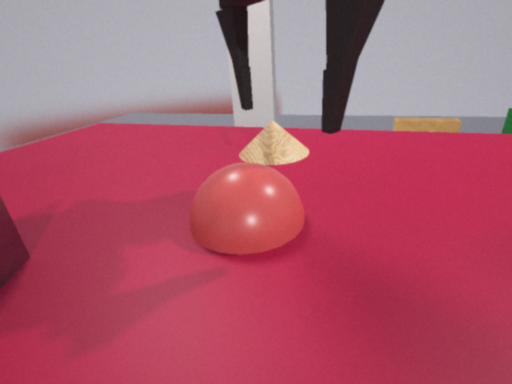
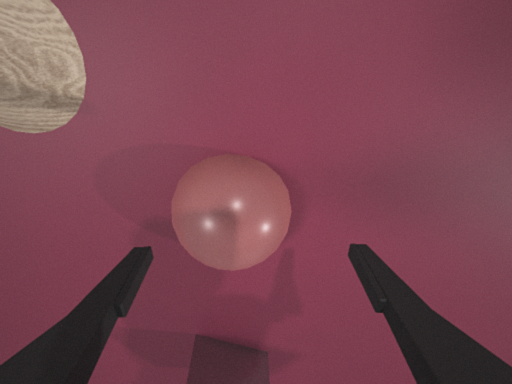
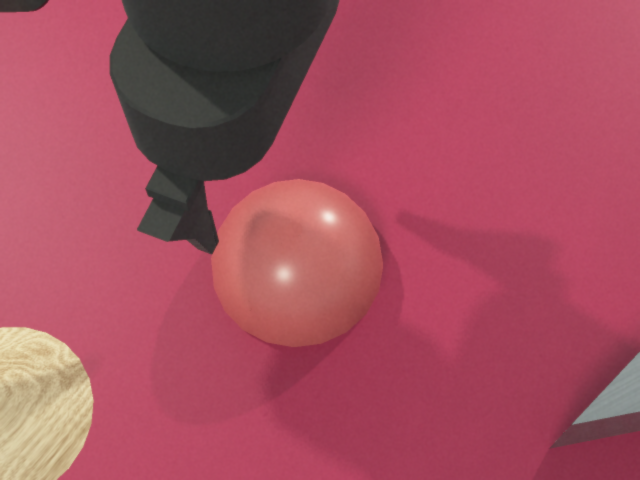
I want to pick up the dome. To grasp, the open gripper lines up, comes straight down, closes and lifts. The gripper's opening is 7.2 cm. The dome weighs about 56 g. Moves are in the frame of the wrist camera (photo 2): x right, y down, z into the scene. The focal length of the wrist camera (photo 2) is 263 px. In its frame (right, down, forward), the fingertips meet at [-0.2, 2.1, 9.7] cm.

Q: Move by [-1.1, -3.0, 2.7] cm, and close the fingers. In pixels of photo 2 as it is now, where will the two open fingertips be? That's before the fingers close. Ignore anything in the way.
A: [152, 173] and [305, 172]

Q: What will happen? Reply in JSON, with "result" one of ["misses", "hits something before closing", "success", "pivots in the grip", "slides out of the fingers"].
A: {"result": "misses"}
